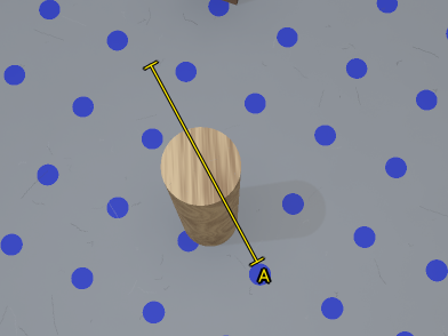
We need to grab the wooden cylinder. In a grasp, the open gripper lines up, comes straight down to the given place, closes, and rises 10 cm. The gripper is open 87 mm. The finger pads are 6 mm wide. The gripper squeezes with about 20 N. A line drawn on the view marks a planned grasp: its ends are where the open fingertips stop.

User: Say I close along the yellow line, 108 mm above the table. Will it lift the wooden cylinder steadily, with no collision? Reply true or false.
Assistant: false
